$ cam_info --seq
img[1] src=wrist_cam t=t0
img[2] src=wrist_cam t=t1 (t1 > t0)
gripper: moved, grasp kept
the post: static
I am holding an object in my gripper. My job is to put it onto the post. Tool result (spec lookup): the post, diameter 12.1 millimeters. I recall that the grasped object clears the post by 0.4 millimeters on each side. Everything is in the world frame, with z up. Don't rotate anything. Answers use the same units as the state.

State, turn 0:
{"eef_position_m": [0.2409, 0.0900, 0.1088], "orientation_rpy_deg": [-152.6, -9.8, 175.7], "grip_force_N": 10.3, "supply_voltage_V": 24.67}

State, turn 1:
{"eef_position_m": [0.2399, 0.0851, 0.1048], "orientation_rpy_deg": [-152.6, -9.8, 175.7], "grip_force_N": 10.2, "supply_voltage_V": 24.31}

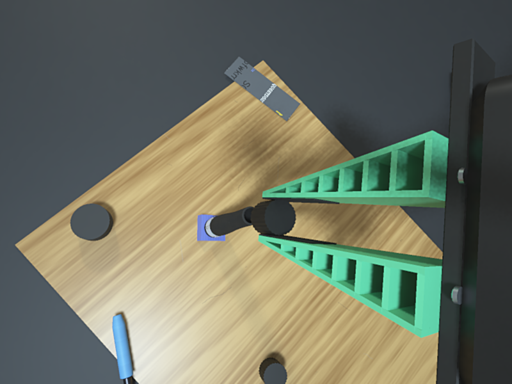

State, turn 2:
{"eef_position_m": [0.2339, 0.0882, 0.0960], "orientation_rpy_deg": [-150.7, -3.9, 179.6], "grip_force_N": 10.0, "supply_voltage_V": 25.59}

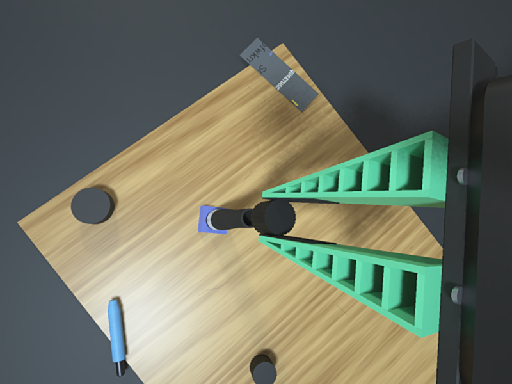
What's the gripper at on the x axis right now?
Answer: 0.2339

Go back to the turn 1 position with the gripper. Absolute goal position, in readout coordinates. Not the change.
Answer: [0.2399, 0.0851, 0.1048]
